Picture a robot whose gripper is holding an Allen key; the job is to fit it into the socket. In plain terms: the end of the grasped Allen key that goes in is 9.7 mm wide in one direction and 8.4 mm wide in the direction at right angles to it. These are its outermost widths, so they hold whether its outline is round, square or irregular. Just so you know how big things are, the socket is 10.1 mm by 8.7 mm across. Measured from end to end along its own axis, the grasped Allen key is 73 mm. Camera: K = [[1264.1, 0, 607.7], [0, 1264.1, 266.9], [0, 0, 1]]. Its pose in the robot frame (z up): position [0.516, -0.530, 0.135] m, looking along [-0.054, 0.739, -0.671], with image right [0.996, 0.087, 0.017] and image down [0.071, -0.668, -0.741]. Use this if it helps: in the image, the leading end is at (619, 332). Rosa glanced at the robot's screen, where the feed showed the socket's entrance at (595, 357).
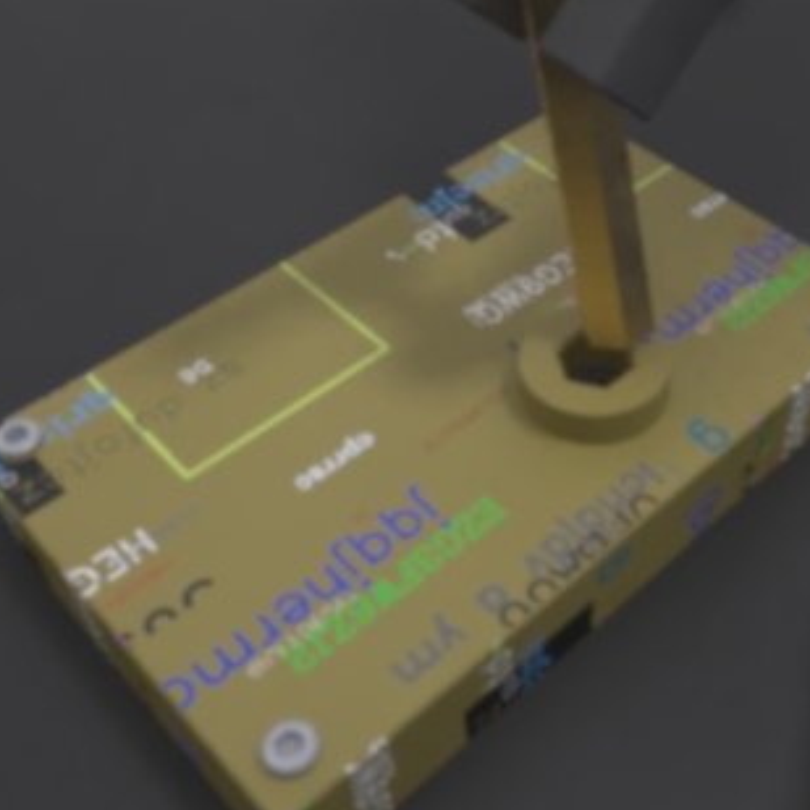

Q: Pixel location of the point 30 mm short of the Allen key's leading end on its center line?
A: (584, 121)
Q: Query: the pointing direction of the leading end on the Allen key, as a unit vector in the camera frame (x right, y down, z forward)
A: [0.14, 0.84, 0.53]
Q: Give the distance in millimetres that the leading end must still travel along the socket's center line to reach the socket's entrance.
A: 1 mm
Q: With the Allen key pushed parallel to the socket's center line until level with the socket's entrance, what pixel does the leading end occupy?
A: (619, 337)
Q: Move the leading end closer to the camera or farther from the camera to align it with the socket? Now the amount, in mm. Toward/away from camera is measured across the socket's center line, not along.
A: closer, 4 mm
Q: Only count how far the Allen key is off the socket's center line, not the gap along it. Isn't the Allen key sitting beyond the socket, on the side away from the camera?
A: Yes
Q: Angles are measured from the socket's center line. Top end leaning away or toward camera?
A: away
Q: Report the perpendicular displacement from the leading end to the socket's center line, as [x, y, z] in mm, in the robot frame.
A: [-2.8, -3.8, 0.0]
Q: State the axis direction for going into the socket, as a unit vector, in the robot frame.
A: [0.00, 0.00, -1.00]
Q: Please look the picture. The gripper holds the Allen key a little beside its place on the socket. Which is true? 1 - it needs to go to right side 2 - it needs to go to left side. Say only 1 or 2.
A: 2
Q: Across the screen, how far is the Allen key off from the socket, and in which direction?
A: 3 mm to the right
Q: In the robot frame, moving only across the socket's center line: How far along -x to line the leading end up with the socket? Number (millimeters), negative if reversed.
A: 3
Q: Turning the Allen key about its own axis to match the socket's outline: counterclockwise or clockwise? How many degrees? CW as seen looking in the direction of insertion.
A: counterclockwise, 3°
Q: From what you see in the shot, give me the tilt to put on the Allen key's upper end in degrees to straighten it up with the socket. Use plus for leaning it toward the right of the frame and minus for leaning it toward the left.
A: 9°
